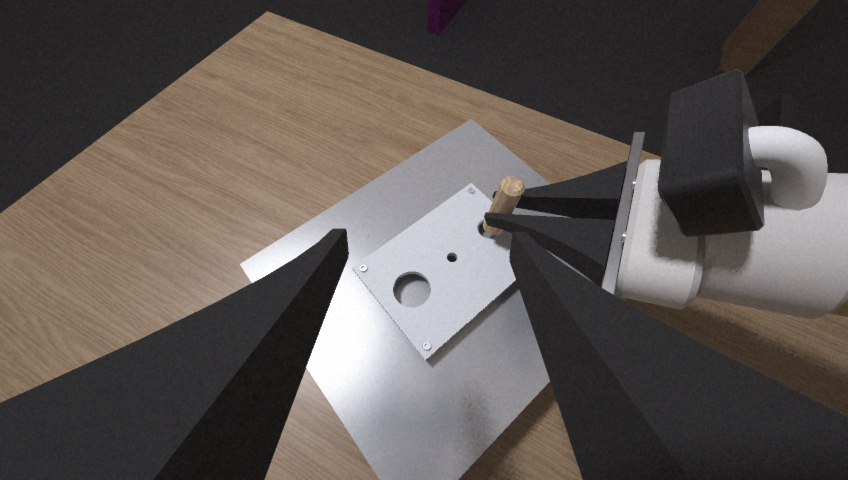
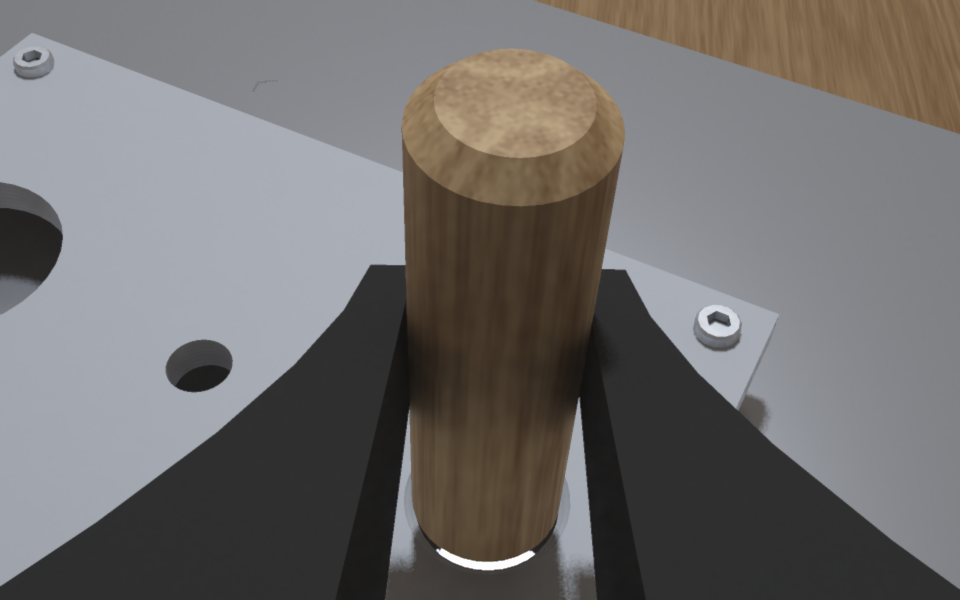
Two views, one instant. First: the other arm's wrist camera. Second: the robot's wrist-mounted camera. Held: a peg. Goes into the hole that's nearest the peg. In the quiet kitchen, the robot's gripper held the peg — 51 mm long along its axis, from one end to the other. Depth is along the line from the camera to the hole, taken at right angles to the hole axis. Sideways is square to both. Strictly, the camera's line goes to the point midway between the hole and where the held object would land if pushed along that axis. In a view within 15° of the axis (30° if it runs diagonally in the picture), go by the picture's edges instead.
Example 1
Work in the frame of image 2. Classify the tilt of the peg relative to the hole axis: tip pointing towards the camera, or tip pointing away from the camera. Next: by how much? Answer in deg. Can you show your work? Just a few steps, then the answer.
If it were straight, the peg would be seen about 31° from end-on
It's seen about 29° from end-on
Its upper end leans 31 - 29 = 2° towards the camera, so its tip points away from the camera
=> away, 2 degrees
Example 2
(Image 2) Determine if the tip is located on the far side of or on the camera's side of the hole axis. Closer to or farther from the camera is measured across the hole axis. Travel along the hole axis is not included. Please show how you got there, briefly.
Image 2: tip at x=485, y=504, hole at x=487, y=498
Image 1: tip at x=492, y=228, hole at x=488, y=228
Let g be the gap along the axis, d the offset away from image 2's camera, and s the offset to the right in image 2
s ≈ -0.2 mm
In image 2 it looks -0.6 mm out along the axis: 0.51 g + 0.86 d = -0.6
In image 1 it looks 2.3 mm across the axis (right is positive): -1.0 d + 0.01 s = 2.3
Solving: g = 2.7 mm, d = -2.3 mm
=> camera's side
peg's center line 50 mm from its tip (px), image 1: x=513, y=184
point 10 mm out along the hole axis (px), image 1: x=491, y=221
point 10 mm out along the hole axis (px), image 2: x=489, y=442
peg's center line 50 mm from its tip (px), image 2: x=514, y=109
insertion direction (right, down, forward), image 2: [-0.01, 0.65, 0.76]
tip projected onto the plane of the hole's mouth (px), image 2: x=484, y=518
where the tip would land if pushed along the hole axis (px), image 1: x=491, y=229
